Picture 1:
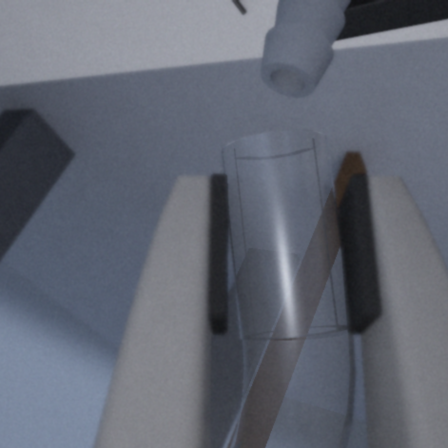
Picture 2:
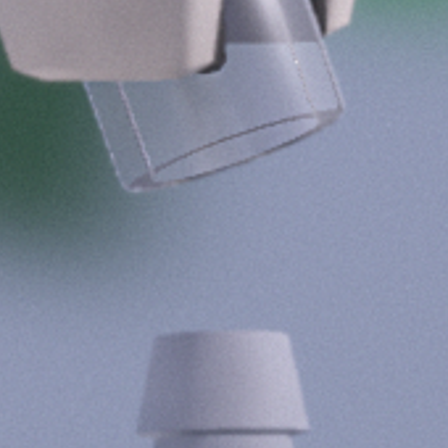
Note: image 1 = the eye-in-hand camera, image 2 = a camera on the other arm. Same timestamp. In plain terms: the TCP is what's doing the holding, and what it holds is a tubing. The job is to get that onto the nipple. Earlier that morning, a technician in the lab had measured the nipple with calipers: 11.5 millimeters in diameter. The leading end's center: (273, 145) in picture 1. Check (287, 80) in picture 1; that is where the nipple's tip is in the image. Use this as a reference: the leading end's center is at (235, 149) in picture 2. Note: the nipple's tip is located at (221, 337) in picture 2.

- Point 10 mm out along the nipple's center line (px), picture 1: (268, 135)
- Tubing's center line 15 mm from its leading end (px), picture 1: (285, 246)
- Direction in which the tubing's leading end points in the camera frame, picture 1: [-0.11, -0.99, 0.12]
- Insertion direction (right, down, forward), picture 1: [0.32, -0.91, 0.27]
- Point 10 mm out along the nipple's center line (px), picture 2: (218, 188)
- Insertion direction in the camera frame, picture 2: [0.02, 0.98, -0.22]
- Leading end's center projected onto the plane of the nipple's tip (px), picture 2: (238, 333)
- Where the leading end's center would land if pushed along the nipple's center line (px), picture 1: (297, 76)
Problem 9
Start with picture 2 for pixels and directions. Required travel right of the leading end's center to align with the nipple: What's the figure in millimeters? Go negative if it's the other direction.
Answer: -1.2
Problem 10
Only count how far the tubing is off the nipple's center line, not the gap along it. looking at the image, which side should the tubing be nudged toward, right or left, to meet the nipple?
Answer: left
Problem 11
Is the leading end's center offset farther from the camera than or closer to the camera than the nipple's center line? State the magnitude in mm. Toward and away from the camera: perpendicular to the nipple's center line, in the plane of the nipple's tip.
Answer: 2.1 mm closer
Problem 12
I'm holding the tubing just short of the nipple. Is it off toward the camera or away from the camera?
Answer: It's off toward the camera.
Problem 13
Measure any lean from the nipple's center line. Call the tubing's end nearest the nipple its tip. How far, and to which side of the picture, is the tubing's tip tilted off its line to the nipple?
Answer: 18.4° to the right
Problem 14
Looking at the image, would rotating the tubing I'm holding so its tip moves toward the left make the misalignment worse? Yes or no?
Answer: No
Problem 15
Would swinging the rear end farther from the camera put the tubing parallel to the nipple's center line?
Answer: Yes
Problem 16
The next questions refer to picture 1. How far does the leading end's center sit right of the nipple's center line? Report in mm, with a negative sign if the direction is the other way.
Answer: 1.3
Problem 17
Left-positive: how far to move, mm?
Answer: 1.3 mm
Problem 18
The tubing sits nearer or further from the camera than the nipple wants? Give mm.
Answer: Nearer, 2.0 mm.
